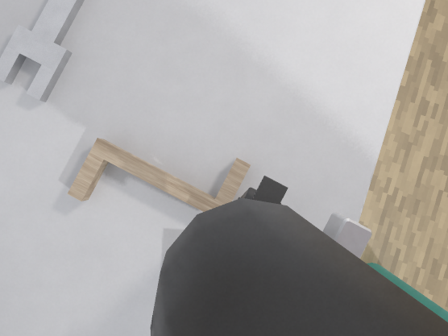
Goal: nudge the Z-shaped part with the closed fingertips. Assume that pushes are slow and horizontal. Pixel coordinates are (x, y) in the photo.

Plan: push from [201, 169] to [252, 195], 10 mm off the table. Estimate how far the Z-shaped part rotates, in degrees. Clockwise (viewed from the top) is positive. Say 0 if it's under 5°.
6
